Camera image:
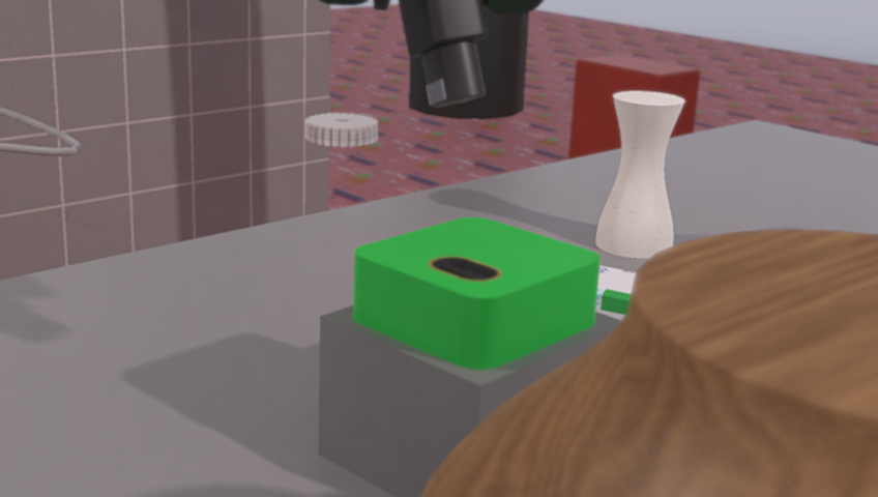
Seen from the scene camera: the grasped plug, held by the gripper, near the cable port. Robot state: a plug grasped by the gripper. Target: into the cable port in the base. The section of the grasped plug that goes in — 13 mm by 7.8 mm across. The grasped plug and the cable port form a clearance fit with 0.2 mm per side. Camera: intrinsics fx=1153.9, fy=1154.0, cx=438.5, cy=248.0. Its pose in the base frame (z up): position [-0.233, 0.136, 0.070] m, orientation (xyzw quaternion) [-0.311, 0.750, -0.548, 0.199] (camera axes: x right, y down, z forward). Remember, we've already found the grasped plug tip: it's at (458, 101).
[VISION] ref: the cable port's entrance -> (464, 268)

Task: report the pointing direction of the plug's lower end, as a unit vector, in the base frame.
[-0.34, 0.02, -0.94]
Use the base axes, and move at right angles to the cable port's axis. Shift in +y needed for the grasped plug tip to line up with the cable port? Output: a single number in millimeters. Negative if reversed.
-0.1
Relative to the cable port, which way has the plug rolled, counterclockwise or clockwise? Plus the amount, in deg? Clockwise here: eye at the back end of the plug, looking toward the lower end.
clockwise, 26°
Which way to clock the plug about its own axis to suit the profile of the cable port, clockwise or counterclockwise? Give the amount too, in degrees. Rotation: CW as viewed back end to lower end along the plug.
counterclockwise, 26°
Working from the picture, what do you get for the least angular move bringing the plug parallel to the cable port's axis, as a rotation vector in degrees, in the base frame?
[-1, -20, 0]
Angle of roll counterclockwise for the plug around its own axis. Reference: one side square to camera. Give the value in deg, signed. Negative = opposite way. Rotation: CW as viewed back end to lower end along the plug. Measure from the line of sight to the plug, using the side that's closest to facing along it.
22
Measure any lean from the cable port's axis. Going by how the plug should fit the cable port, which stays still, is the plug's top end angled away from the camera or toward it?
The top end is angled 15 degrees away from the camera.
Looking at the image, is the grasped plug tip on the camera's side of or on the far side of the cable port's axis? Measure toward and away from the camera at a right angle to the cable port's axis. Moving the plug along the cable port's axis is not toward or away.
far side
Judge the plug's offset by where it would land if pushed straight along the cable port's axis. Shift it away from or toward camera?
Toward
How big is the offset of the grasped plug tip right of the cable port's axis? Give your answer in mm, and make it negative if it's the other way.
-2.7
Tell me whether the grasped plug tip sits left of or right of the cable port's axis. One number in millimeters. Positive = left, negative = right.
2.7
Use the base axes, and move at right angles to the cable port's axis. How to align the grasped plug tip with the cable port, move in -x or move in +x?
-x
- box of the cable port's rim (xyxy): [432, 257, 498, 280]
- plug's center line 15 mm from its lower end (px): (442, 17)
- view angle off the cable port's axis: 70°
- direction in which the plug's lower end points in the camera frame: [0.19, 0.98, 0.06]
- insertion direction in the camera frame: [-0.04, 0.95, 0.32]
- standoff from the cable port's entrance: 30.7 mm
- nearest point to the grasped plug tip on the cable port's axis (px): (473, 104)
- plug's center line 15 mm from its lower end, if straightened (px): (462, 16)
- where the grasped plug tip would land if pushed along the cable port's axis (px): (450, 264)
